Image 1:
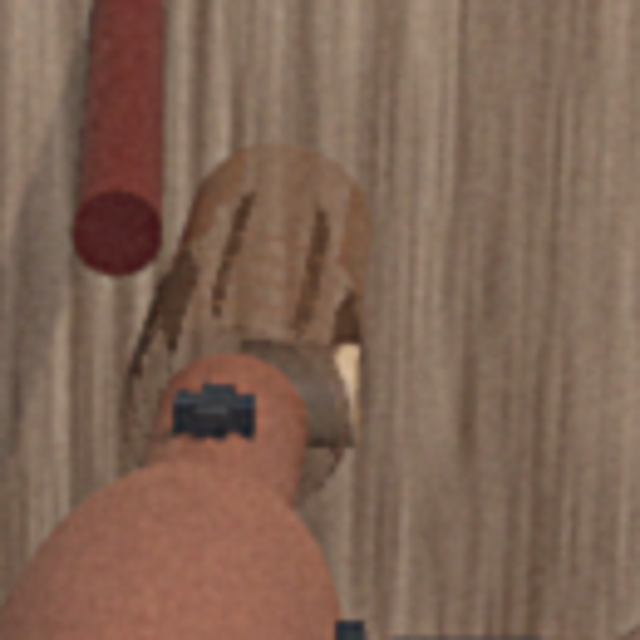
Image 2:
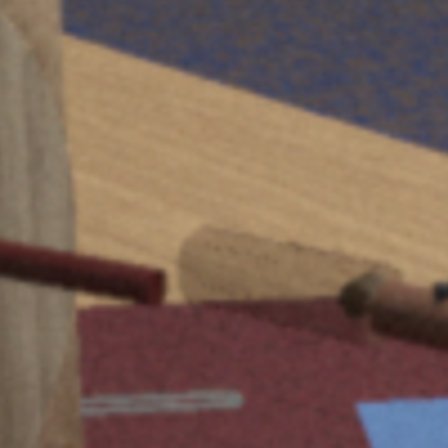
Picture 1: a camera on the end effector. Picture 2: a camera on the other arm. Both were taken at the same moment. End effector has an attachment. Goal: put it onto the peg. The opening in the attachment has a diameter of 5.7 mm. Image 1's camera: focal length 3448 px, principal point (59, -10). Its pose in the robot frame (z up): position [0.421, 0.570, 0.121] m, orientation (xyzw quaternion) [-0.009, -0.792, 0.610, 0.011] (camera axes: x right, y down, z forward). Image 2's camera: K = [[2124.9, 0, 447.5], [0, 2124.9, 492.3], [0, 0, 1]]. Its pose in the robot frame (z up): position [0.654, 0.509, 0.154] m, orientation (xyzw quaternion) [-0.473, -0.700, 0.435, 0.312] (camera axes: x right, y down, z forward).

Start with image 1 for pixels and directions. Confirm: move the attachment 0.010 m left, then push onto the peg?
Not yet. Tilt the attachment's tail end 6° right, pivoting on its leading end. Then make that move, and guide it straight on.
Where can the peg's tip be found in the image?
(117, 234)
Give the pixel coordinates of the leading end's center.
(280, 230)
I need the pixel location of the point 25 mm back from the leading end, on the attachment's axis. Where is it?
(242, 384)
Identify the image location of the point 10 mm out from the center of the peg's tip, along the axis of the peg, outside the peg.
(114, 291)
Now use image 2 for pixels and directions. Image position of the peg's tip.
(158, 287)
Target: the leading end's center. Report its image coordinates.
(198, 263)
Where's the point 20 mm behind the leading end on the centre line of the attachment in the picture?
(317, 291)
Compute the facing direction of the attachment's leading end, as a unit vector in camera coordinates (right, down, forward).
[-0.86, -0.24, 0.45]
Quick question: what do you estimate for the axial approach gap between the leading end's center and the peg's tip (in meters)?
0.001
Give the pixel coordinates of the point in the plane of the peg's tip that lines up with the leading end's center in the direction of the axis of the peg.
(194, 262)
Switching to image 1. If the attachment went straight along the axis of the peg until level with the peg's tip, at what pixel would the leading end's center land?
(280, 226)
